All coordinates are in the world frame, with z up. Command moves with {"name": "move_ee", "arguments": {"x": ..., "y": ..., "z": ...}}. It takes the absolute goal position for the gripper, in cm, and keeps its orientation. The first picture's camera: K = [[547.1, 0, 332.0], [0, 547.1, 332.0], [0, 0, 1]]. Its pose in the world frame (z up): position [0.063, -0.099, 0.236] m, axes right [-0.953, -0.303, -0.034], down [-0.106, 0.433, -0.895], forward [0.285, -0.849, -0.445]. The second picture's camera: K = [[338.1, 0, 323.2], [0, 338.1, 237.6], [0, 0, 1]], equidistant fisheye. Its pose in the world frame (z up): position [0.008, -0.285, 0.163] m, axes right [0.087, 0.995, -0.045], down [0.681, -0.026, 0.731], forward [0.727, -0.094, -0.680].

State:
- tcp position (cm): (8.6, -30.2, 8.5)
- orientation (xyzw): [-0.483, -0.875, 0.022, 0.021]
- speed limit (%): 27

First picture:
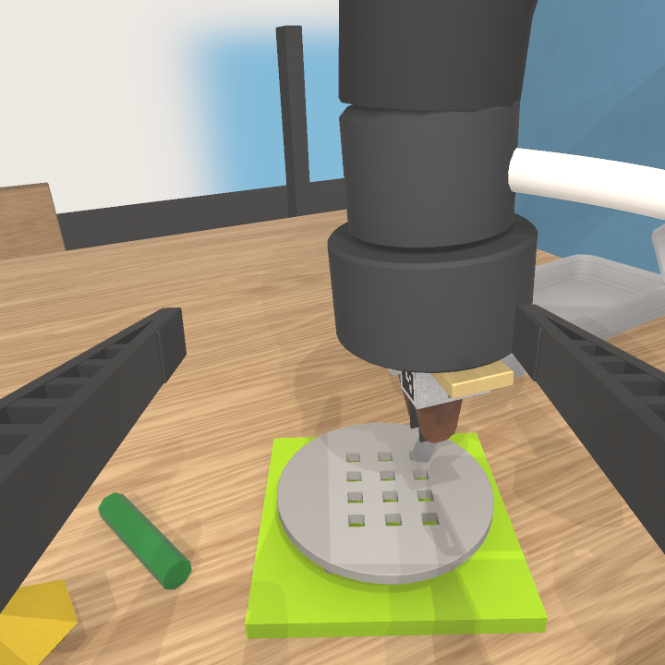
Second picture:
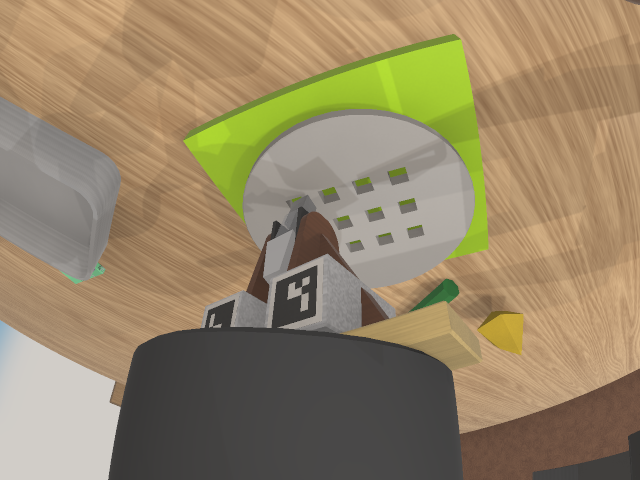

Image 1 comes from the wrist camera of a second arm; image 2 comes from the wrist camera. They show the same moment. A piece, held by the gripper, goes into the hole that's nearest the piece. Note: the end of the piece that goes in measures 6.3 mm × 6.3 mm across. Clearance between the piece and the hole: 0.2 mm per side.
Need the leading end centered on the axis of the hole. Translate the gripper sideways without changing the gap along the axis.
{"name": "move_ee", "arguments": {"x": 8.8, "y": -30.6, "z": 8.5}}
